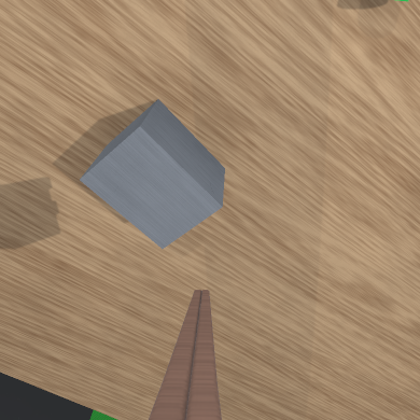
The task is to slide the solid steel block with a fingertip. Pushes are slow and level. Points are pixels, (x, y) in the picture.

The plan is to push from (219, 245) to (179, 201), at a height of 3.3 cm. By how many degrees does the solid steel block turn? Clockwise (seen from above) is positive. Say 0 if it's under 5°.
0
